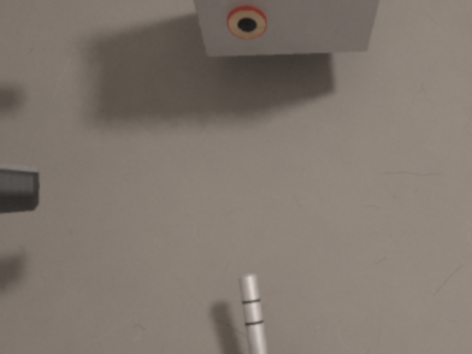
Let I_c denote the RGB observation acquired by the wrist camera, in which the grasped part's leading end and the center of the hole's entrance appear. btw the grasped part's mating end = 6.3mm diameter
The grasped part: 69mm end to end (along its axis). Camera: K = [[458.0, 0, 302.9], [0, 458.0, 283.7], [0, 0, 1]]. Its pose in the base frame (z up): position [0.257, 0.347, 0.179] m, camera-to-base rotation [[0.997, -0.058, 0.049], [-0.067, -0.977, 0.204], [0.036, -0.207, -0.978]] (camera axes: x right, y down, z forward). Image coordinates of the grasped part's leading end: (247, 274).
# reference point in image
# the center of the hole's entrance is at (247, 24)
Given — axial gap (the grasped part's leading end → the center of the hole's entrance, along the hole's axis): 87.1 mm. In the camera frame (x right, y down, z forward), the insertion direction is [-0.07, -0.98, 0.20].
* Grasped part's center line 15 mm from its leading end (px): (253, 316)
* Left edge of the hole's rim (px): (237, 24)
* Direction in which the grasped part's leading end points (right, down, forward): [-0.14, -0.99, -0.04]
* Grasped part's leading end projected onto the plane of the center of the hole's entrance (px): (237, 54)
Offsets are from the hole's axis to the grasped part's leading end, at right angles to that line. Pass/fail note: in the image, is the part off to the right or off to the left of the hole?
Off to the left
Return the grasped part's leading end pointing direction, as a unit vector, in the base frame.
[-0.08, 0.97, 0.24]
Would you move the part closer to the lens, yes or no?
Yes
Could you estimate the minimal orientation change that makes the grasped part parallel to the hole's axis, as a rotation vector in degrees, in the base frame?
[-14, 0, -5]
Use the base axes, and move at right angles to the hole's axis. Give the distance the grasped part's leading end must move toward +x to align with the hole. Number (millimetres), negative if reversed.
+5
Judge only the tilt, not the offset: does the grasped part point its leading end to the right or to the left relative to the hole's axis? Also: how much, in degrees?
6° left
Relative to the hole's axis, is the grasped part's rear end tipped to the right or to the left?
Right
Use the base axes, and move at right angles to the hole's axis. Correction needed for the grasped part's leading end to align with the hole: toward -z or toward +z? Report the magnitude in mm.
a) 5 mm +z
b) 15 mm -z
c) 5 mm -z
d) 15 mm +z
d
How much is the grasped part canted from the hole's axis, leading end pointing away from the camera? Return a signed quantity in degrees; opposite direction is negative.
-13
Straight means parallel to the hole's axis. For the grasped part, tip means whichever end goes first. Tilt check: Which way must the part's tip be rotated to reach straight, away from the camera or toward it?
The tip must be rotated 13° away from the camera.
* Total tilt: 15°
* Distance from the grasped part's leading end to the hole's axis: 16 mm
